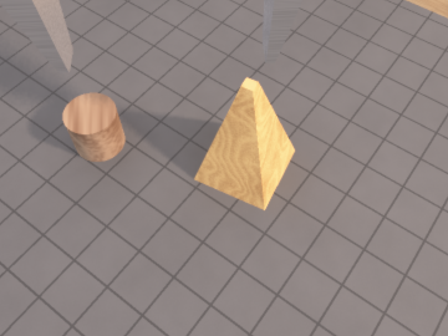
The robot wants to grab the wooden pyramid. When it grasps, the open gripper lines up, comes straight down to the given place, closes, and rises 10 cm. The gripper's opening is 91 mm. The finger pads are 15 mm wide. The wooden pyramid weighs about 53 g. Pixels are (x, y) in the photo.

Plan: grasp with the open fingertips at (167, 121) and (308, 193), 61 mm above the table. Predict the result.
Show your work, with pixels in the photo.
Way in: clear.
Between the pads: nothing. They close 13 mm to the side of it.
Answer: The fingers miss it, and close on air.
